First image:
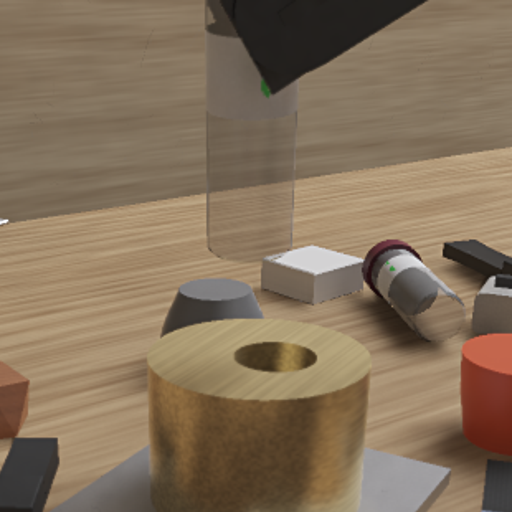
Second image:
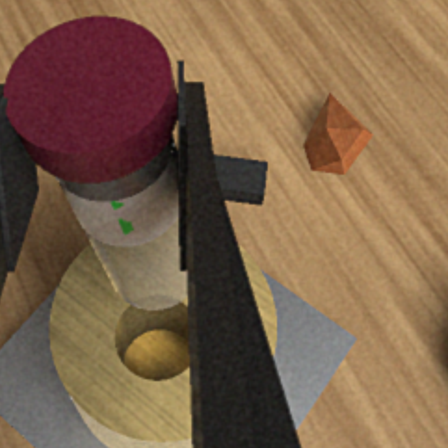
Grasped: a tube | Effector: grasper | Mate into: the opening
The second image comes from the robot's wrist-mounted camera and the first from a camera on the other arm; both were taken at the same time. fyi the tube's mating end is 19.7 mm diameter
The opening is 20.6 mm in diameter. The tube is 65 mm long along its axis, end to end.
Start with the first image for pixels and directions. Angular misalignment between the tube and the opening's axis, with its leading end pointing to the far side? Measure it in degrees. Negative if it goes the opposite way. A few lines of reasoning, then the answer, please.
If it were straight, the tube would be seen about 75° from end-on
It's seen about 67° from end-on
Its rear end leans 75 - 67 = 8° to the near side, so its leading end points to the far side
So: 8
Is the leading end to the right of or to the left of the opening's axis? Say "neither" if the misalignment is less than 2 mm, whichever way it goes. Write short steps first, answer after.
Leading end at (249, 248), opening at (275, 356)
Gap along the axis ≈ 27.1 mm
Pushed straight in, it lands at (246, 357)
Its miss has a component of 28.3 px left
Scale that way ≈ 4.11 px/mm
Offset = 28.3 / 4.11 = 6.9 mm
So: Left
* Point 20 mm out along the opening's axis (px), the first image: (278, 277)
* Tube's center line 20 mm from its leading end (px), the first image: (250, 163)
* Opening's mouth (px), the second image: (157, 336)
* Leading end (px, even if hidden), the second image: (156, 266)
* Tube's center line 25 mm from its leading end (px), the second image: (136, 213)
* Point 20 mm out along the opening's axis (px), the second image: (155, 309)
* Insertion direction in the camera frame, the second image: [0.00, 0.52, 0.85]
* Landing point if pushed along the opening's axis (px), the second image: (159, 307)
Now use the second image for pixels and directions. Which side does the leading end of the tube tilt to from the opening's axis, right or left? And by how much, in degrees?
7° right
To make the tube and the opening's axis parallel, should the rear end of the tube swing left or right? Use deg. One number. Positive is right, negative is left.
7
